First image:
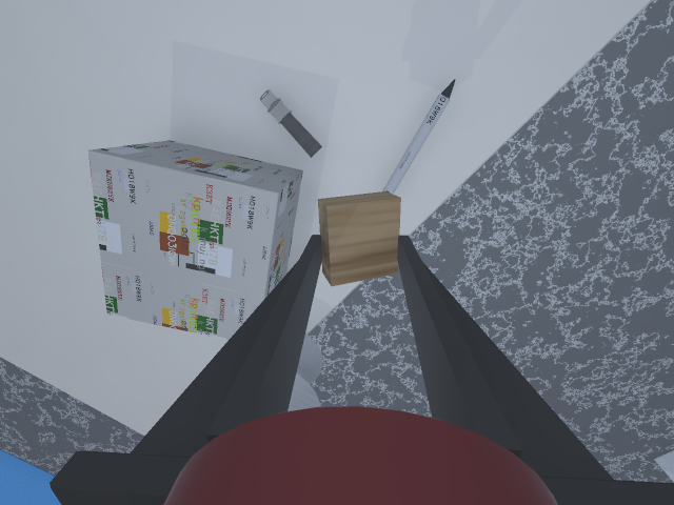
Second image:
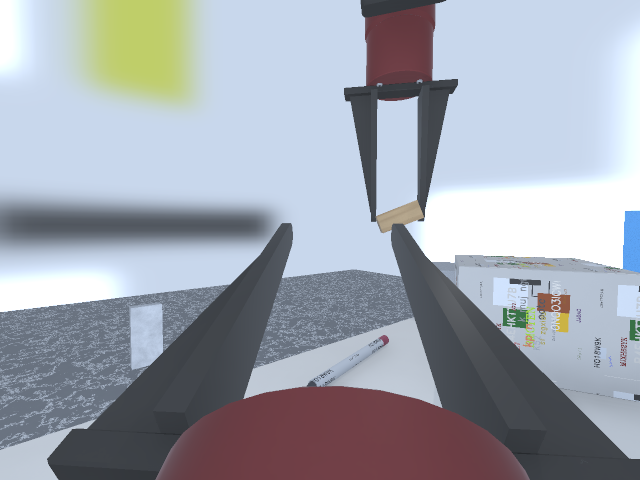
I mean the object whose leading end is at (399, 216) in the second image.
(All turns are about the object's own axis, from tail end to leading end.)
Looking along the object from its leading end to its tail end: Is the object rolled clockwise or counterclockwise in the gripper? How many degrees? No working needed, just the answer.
counterclockwise, 22°
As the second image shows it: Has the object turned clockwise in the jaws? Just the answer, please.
no
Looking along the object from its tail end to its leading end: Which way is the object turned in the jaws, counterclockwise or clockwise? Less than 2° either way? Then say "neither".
clockwise
